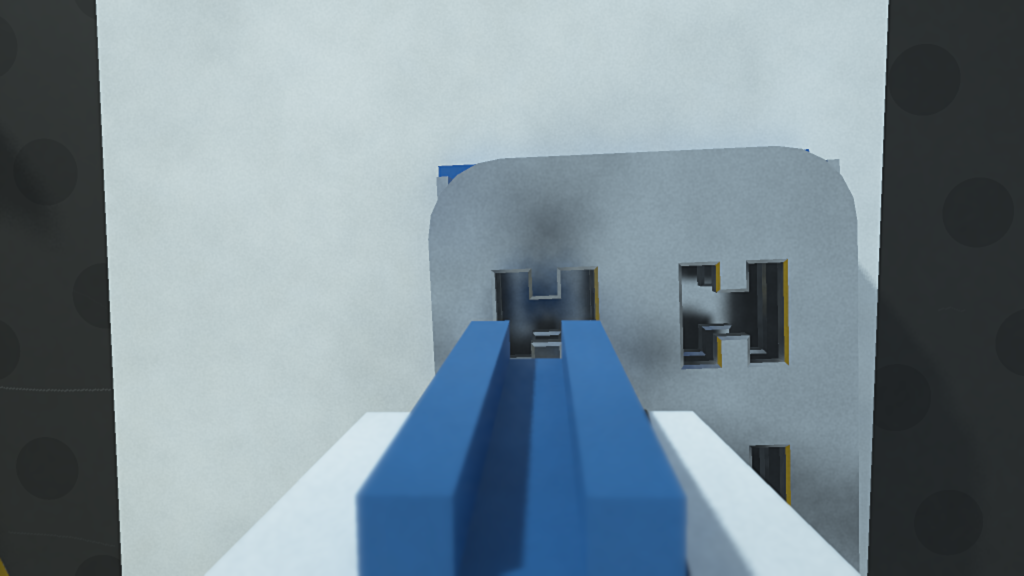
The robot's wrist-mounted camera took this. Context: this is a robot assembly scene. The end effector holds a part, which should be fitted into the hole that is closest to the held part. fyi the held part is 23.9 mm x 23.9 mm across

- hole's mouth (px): (546, 321)
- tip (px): (535, 383)
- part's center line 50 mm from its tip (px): (530, 475)
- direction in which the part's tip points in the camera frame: [0.04, -0.10, 0.99]
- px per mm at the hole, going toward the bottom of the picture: 3.9
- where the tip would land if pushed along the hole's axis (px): (538, 341)
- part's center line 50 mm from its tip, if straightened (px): (529, 467)

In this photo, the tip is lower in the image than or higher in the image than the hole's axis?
lower

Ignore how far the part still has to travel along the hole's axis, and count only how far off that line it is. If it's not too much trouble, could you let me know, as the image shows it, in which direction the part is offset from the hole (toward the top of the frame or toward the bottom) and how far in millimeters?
Toward the bottom of the frame, 5.3 mm

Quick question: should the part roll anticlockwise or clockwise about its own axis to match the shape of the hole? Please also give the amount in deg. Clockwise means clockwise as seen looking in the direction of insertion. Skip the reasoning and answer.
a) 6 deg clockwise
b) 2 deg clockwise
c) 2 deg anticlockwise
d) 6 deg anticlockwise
c

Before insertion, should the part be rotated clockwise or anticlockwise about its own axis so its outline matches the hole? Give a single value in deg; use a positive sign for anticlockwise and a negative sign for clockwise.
2

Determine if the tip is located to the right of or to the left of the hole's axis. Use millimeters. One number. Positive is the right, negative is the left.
-1.8

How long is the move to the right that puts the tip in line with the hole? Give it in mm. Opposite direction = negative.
1.8

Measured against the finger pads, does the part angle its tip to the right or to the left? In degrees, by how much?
right, 1 deg

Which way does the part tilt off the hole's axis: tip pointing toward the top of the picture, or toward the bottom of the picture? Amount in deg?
up, 1 deg
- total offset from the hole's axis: 5.6 mm
